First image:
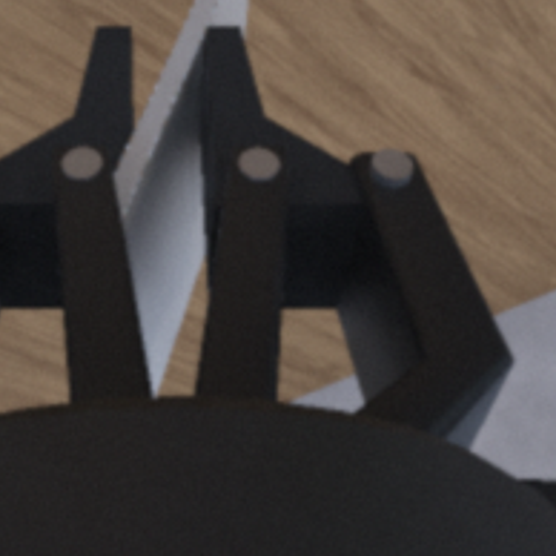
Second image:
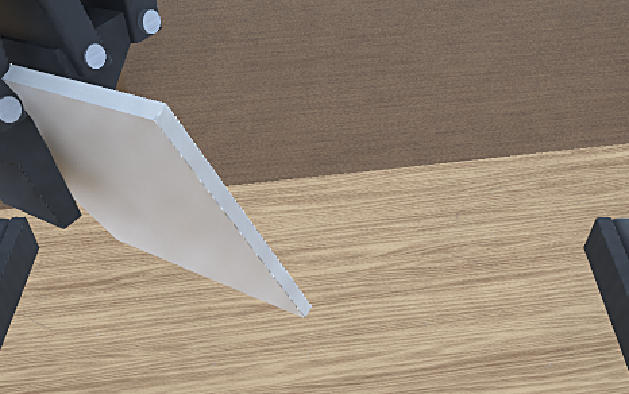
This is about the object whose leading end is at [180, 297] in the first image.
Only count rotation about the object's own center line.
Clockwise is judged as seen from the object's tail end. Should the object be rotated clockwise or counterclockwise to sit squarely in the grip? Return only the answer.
Counterclockwise

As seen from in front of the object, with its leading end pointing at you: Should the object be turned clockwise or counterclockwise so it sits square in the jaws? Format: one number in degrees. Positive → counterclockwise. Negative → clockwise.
-18

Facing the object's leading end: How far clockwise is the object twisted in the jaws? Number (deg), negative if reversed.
-18

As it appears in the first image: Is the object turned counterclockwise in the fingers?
No

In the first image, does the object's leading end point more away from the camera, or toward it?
Away
